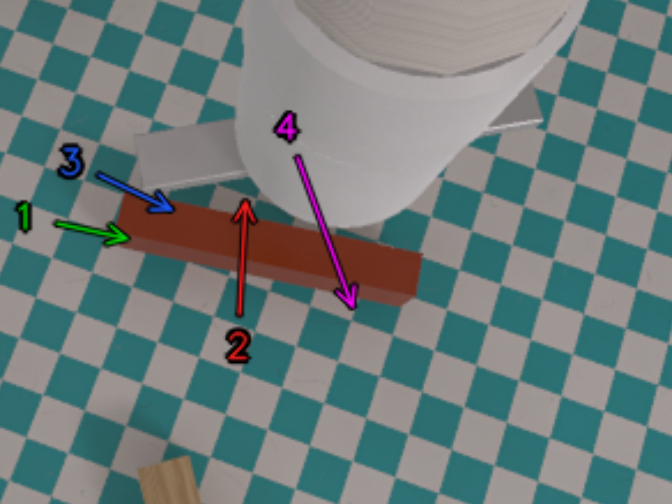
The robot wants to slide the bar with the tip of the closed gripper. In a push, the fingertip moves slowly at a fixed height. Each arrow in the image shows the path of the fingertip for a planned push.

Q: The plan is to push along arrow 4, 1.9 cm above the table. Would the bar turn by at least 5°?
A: Yes.
